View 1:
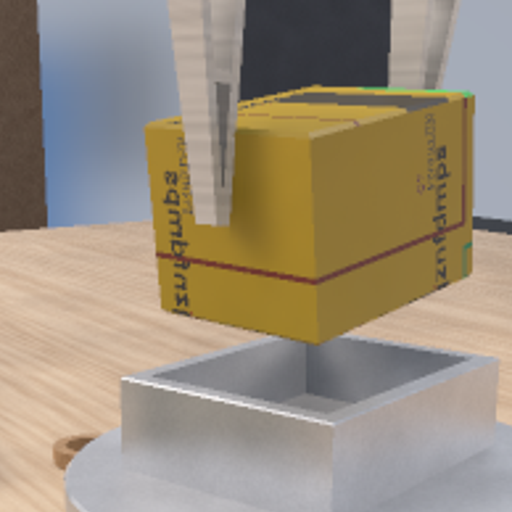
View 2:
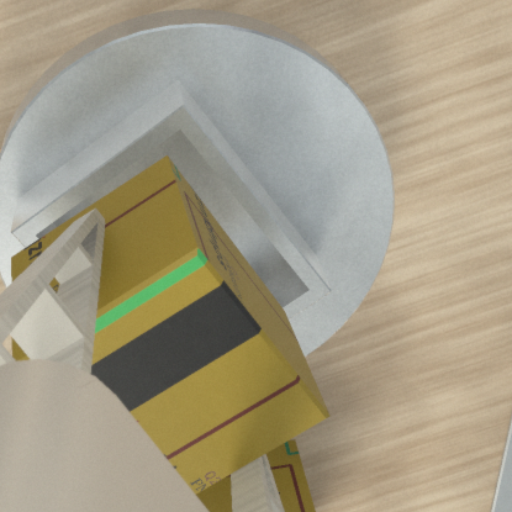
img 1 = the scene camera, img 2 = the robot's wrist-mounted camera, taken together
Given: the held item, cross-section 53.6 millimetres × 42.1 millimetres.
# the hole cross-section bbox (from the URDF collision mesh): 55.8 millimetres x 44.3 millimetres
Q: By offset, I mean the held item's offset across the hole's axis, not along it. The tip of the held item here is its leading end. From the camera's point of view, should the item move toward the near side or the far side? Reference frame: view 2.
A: Toward the far side.

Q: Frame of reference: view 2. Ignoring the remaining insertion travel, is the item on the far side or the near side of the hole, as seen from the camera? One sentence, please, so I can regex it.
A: It is on the near side.

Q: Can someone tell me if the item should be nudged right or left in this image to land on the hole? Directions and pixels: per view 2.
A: It should be nudged right.

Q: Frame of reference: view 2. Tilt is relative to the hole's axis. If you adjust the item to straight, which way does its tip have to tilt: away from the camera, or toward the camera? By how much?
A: Away from the camera, 6 degrees

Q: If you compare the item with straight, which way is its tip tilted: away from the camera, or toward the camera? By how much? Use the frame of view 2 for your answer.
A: Toward the camera, 6 degrees

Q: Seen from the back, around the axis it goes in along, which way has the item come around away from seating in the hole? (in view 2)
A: Clockwise

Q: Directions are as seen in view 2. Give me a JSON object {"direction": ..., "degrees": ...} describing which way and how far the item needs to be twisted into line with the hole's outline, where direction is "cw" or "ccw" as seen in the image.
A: {"direction": "ccw", "degrees": 4}

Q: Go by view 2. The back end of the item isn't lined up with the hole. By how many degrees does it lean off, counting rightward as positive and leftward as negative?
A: +5°
